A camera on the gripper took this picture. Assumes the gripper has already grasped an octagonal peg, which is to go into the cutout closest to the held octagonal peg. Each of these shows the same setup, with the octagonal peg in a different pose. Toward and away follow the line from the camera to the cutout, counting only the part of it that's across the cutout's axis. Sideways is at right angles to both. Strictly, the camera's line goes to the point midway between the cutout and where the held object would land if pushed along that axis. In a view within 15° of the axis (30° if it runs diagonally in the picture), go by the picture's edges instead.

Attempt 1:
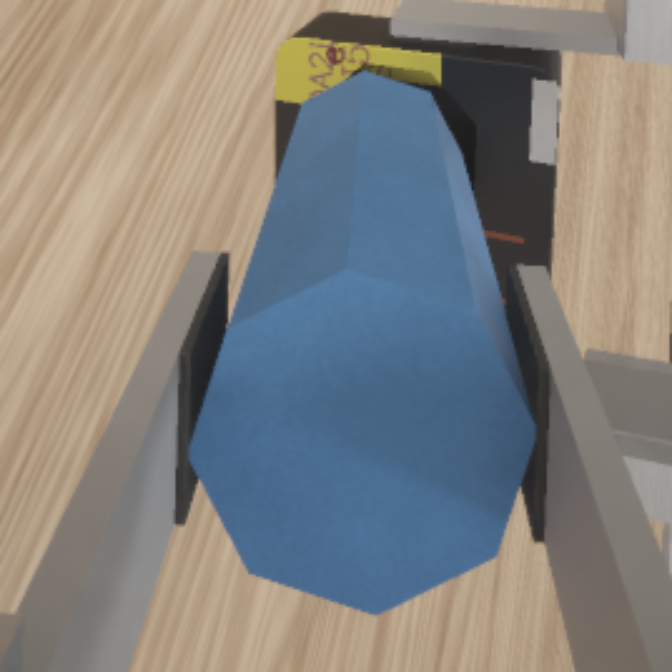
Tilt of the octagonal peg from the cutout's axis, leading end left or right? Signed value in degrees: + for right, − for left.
-12

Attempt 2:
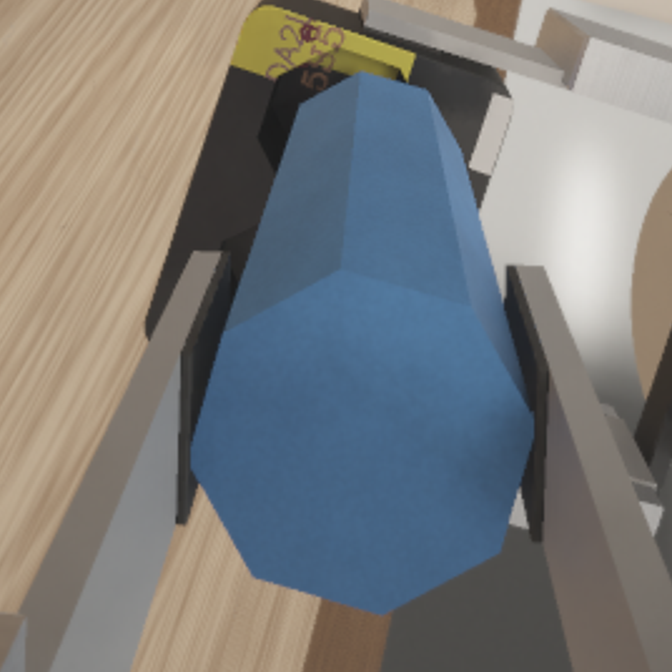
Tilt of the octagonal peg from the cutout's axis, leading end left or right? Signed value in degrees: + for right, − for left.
0

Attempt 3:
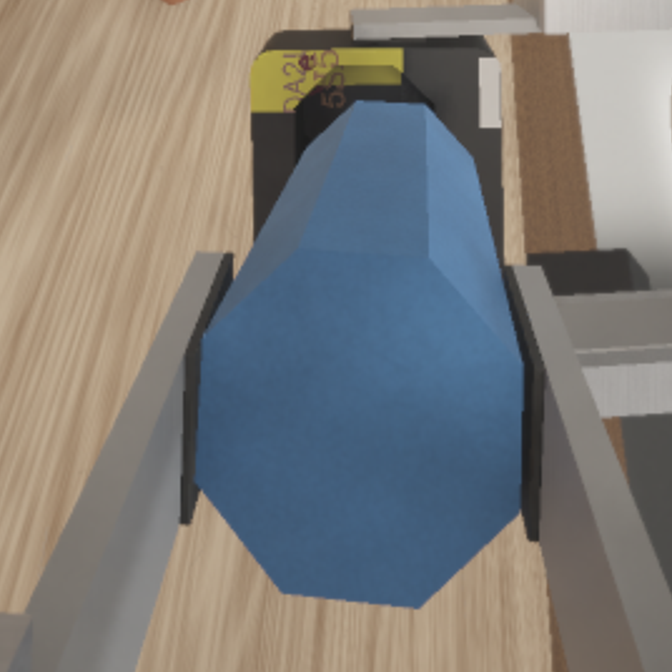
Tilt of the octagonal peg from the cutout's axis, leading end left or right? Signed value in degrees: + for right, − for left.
3

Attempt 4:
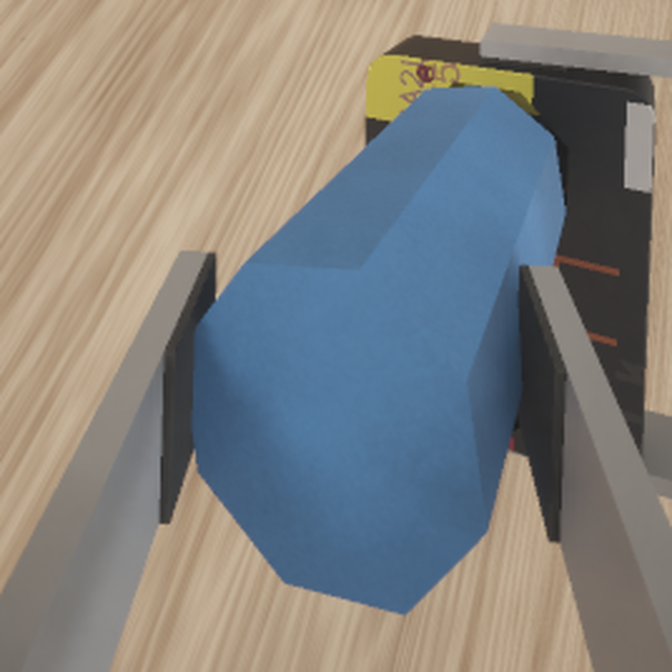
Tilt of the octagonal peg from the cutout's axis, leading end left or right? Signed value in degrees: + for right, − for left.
0

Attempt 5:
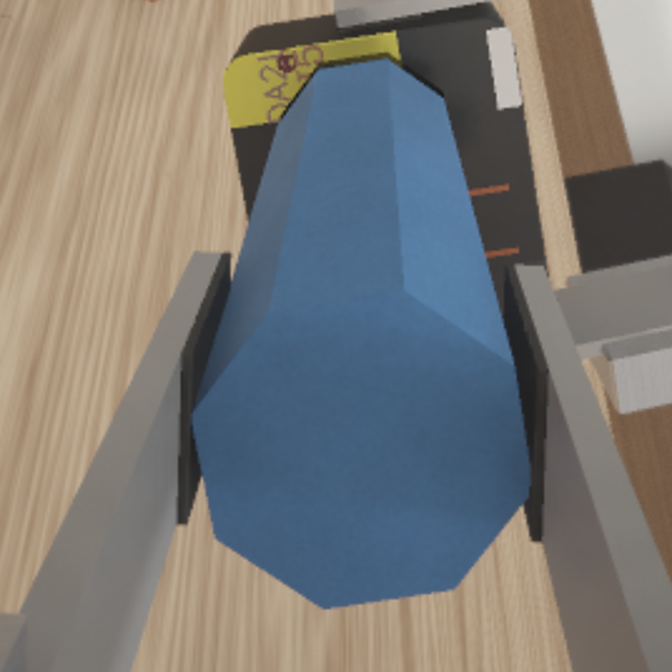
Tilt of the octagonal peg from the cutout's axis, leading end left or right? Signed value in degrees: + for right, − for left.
0

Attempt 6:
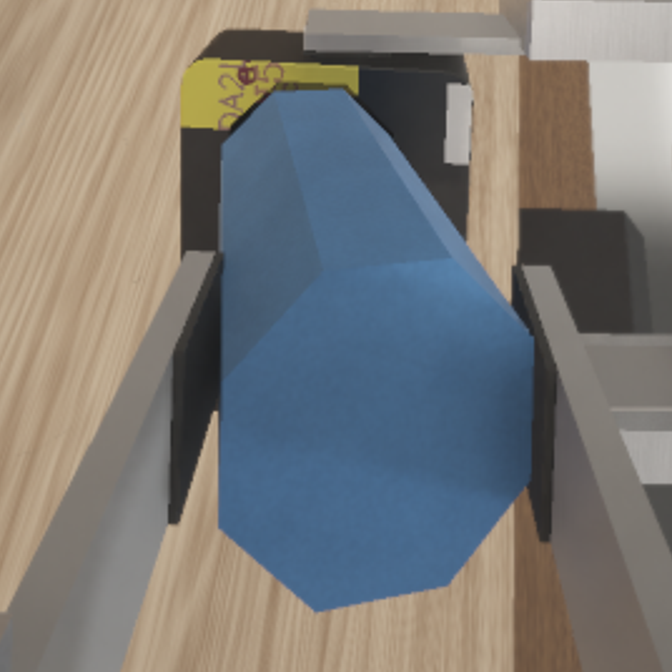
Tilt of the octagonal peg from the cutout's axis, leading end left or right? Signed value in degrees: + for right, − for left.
-13

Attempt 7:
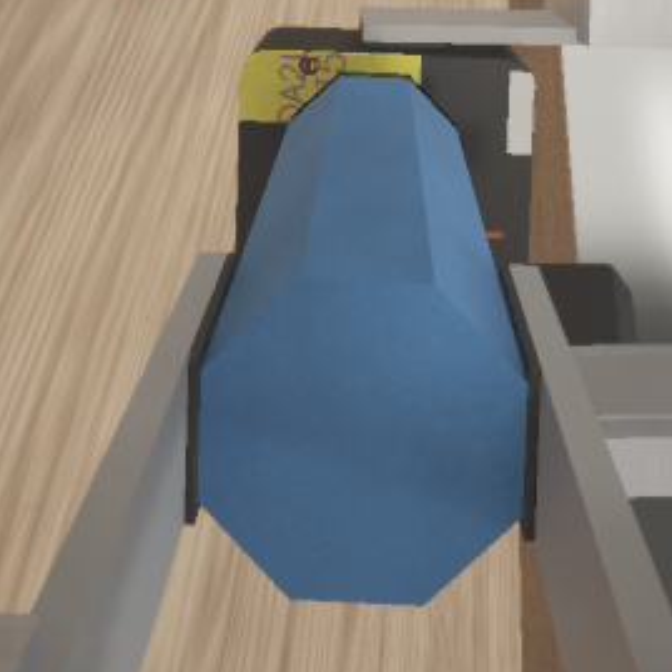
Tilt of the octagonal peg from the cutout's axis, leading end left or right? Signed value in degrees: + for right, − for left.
0

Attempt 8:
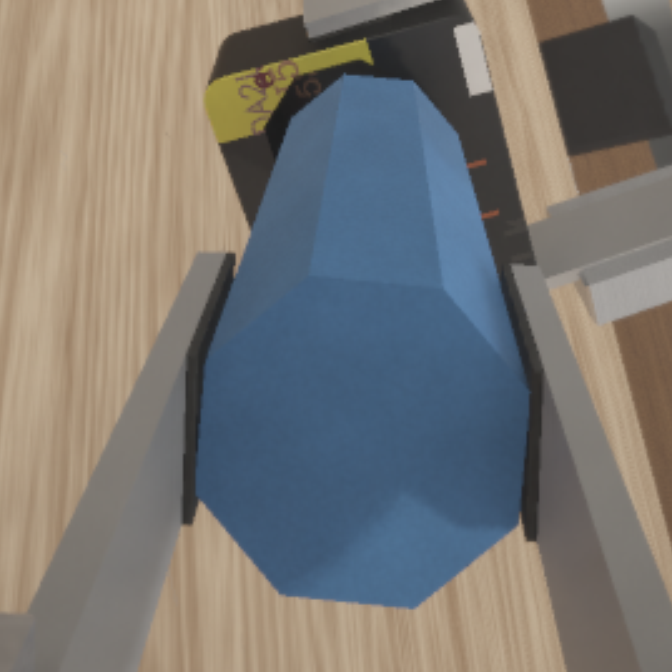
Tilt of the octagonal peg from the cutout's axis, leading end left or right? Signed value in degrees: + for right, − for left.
3
